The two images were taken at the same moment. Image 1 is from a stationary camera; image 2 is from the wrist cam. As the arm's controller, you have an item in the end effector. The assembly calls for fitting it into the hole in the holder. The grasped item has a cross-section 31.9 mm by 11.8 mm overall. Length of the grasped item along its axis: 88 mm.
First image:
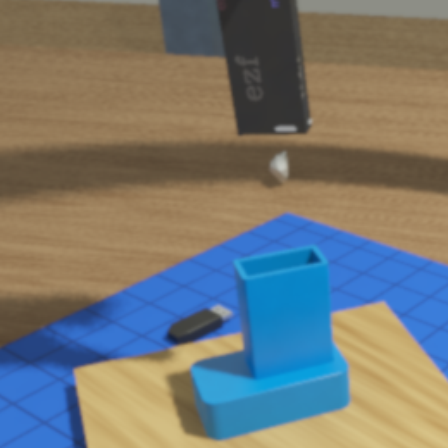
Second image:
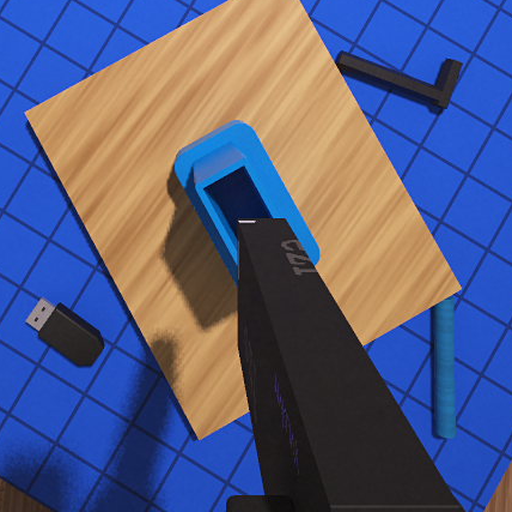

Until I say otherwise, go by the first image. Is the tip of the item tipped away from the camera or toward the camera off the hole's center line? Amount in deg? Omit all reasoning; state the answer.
1.1° toward
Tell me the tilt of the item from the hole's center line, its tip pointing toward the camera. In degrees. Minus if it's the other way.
1.1
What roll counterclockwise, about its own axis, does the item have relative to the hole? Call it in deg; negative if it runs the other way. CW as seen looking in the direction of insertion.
-28.9
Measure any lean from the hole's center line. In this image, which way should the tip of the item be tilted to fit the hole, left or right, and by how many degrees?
Left, 2.9 degrees
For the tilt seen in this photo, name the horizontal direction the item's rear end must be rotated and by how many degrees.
Right, 2.9°
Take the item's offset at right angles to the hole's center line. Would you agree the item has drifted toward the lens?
No
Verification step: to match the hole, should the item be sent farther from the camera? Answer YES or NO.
NO
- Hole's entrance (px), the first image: (280, 261)
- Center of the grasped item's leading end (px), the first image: (275, 131)
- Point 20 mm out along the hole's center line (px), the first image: (277, 224)
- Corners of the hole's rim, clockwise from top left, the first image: (238, 261), (312, 247), (322, 262), (247, 276)
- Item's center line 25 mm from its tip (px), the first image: (267, 77)
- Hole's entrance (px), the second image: (248, 222)
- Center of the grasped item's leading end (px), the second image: (261, 282)
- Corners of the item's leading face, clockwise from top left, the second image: (237, 218), (285, 218), (285, 346), (237, 346)
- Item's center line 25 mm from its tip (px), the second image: (278, 332)
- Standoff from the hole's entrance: 65.5 mm
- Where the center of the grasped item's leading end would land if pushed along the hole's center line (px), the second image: (235, 218)
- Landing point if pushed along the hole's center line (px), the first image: (285, 257)
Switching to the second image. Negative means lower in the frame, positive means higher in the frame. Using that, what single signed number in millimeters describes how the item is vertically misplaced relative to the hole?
+1.5 mm
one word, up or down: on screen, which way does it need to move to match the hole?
down
